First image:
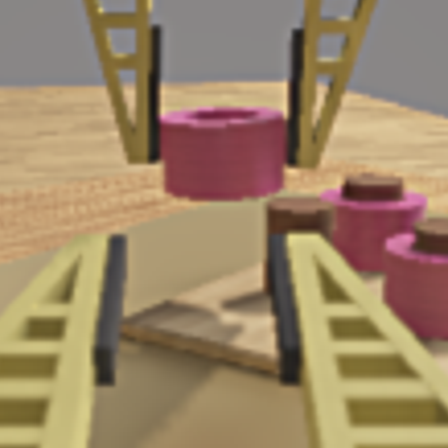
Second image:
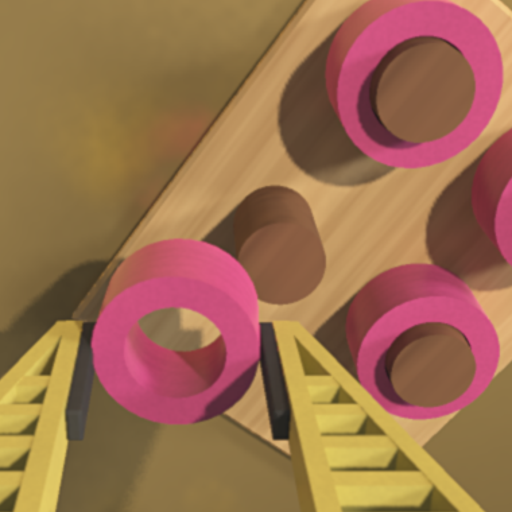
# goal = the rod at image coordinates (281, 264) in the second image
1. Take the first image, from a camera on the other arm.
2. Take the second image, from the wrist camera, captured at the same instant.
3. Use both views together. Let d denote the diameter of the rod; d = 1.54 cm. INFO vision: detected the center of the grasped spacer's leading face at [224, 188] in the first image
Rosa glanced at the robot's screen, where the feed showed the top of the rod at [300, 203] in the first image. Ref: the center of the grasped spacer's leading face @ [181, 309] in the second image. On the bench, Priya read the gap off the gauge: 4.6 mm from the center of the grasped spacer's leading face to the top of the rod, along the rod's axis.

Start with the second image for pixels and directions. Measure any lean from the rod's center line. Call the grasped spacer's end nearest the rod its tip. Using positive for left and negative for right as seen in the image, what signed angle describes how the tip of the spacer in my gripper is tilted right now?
-3°
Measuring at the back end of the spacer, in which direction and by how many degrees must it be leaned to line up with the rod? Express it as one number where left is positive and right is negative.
-3°
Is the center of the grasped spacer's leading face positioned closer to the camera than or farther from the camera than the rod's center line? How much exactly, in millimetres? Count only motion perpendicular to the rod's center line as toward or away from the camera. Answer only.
farther, 5 mm
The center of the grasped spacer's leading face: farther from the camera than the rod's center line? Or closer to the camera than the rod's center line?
farther
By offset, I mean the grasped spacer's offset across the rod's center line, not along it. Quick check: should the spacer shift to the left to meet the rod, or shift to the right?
It should shift to the right.
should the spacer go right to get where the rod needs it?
yes
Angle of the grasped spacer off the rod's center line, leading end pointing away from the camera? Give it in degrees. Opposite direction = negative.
0
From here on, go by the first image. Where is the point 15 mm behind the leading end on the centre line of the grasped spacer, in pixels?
[221, 119]
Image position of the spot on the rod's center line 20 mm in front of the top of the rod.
[303, 113]
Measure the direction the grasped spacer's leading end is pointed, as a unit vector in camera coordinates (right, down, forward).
[0.04, 0.96, 0.29]
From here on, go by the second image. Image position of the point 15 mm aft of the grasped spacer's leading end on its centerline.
[175, 351]
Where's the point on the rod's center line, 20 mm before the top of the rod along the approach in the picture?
[292, 315]
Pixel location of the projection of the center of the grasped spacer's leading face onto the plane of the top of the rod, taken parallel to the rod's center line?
[182, 298]
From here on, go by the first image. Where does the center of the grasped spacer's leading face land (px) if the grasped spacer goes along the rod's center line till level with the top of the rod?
[223, 209]
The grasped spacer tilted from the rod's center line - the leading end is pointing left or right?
right
